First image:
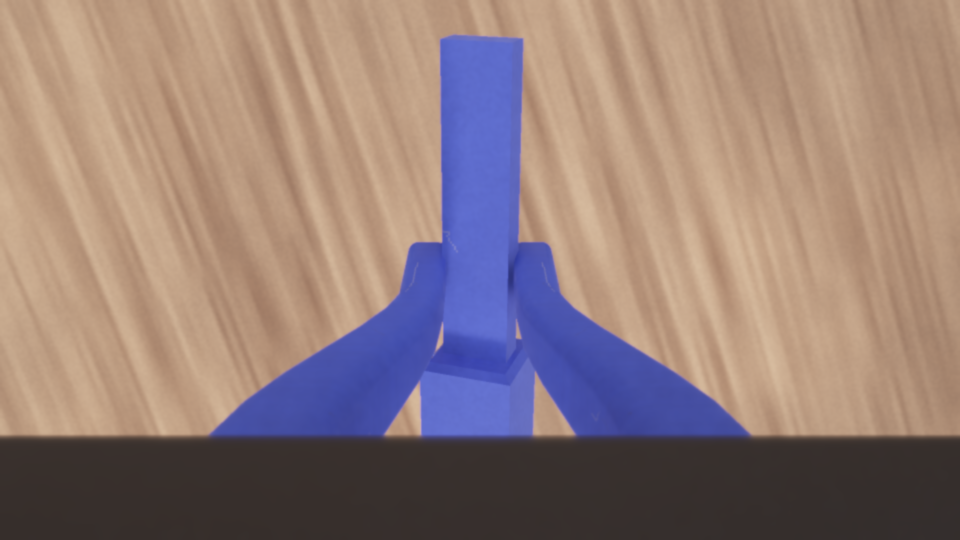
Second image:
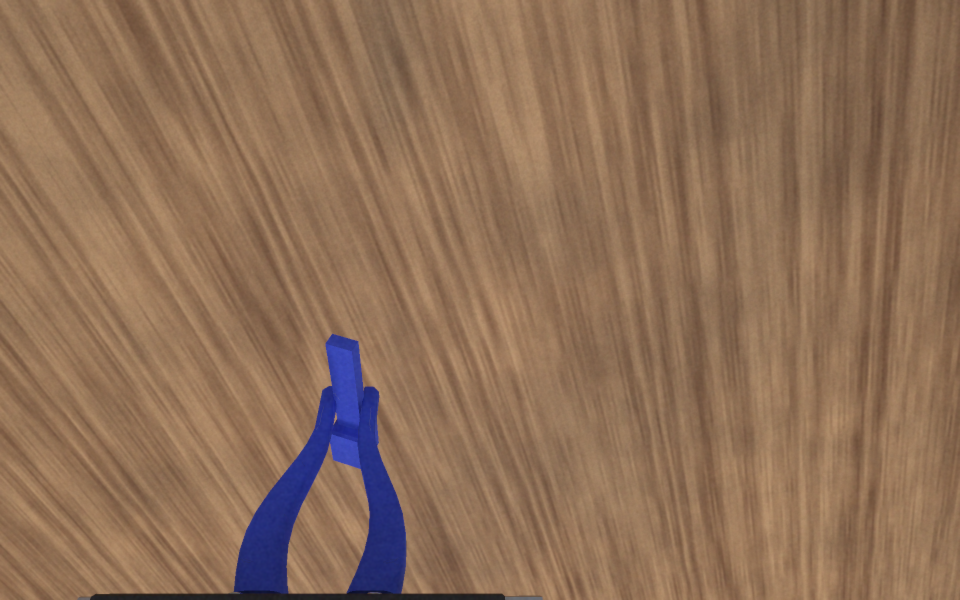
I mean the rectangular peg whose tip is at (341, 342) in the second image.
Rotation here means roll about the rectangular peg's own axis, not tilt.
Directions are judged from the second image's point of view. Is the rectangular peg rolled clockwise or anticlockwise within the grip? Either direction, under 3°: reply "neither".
clockwise
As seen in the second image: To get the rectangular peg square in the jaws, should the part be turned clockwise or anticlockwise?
anticlockwise
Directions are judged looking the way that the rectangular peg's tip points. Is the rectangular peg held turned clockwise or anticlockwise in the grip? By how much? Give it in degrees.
19° anticlockwise
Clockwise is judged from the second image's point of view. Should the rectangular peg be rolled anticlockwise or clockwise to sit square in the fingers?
anticlockwise
